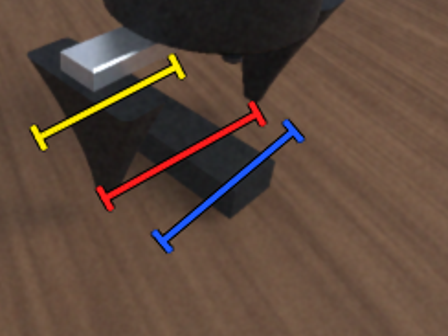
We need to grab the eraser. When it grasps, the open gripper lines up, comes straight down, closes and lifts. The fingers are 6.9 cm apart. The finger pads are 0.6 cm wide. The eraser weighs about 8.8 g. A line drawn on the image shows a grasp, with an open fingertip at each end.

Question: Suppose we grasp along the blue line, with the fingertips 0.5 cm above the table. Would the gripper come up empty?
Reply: No
